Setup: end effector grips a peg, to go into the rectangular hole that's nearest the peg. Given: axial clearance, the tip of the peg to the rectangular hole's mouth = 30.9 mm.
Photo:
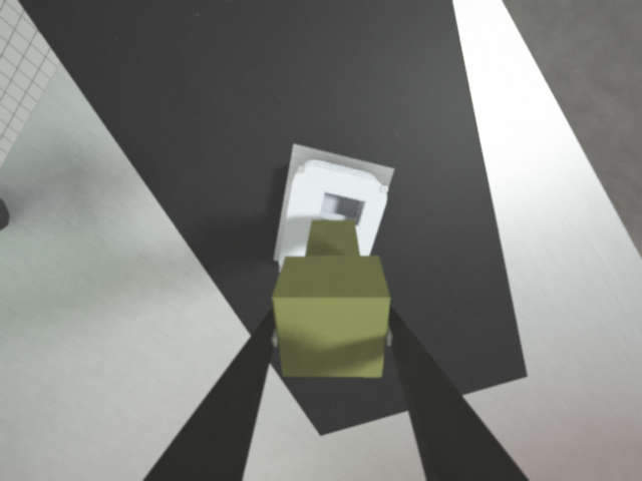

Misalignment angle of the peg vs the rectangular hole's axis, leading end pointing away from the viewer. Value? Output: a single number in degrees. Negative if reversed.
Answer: -4
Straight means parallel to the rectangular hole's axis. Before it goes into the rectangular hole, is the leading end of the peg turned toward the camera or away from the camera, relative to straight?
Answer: toward
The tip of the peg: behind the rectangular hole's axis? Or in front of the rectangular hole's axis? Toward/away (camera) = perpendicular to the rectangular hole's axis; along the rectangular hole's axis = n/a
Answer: behind
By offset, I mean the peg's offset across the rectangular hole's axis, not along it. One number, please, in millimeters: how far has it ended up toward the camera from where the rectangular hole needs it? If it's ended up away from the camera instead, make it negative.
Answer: -8.3 mm
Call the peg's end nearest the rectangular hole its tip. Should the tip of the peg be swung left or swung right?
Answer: It should be swung left.
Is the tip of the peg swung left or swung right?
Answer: It's swung right.
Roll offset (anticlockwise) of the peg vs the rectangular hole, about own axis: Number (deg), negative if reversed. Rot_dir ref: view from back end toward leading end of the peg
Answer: 14
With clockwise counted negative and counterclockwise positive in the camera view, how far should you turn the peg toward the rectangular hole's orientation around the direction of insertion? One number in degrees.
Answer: -14°
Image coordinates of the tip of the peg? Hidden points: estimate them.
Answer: (333, 231)
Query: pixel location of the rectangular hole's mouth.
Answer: (341, 210)
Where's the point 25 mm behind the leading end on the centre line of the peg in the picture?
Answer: (333, 245)
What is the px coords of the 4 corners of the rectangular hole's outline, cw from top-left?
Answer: (324, 192), (365, 202), (358, 226), (319, 217)
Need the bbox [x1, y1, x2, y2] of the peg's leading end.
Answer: [313, 220, 353, 241]
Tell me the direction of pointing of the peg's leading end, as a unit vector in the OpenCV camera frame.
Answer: [0.02, -0.47, 0.88]
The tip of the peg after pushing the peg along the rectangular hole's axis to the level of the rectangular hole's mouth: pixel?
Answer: (332, 219)
